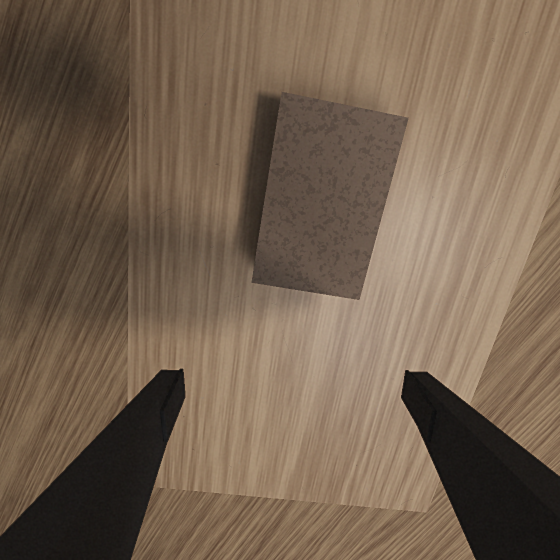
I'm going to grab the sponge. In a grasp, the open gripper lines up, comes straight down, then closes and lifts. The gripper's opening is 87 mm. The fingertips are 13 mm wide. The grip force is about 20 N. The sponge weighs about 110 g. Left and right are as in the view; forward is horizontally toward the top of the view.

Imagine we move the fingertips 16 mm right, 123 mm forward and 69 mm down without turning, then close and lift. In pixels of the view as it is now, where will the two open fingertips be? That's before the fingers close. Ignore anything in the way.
(231, 76) and (410, 81)

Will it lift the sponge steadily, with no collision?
No.

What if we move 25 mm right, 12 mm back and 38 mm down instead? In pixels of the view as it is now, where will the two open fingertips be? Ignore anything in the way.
(254, 356) and (420, 357)
